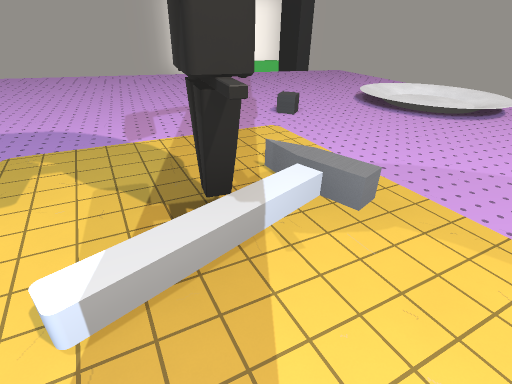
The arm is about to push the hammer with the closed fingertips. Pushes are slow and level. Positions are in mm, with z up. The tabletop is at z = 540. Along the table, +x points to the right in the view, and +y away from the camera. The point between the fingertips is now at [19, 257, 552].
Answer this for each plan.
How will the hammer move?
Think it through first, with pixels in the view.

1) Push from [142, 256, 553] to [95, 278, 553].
Center of mass: [313, 176]
Path: [398, 194] to [322, 178]
Looking along the push, its line passes 2 mm left of the center of mass.
That leaves almost no lever to turn it.
Answer: It slides along with almost no turn.
